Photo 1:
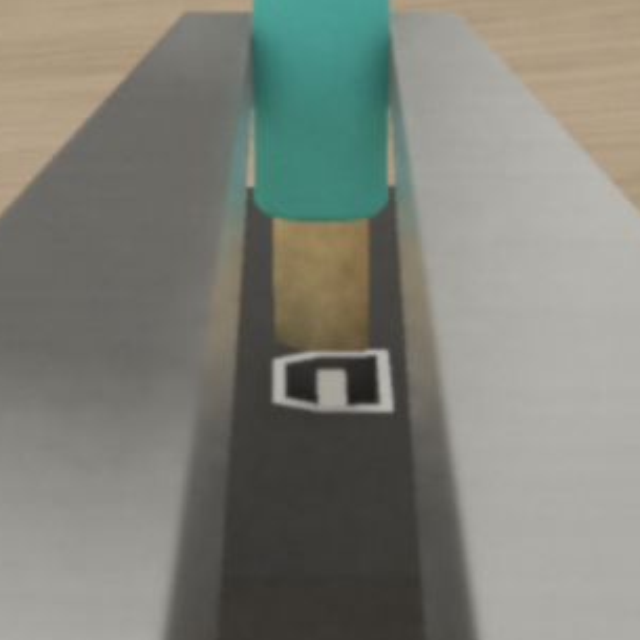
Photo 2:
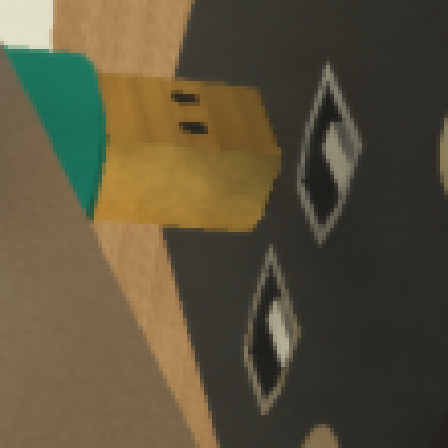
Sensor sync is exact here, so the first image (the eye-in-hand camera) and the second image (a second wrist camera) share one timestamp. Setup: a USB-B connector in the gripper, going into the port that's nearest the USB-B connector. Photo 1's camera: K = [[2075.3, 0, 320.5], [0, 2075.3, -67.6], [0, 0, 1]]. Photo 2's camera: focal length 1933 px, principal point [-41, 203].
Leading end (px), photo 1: [321, 329]
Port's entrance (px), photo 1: [331, 380]
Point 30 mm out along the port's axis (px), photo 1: [332, 28]
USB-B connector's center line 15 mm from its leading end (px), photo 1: [321, 155]
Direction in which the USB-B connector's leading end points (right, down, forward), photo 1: [0.00, 0.96, 0.28]
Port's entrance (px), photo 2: [326, 160]
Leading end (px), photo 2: [258, 165]
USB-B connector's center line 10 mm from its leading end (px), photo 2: [114, 152]
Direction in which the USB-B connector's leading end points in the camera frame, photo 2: [0.99, 0.09, 0.15]
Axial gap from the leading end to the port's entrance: 5 mm
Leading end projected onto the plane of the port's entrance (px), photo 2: [323, 171]
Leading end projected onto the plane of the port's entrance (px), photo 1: [321, 380]

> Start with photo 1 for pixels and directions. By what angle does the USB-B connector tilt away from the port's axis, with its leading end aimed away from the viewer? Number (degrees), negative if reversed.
0

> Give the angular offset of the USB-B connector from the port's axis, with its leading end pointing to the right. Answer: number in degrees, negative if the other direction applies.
0

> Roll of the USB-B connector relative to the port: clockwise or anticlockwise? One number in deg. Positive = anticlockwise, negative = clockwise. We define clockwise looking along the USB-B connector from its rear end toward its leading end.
-1

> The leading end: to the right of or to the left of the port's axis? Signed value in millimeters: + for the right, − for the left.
-1
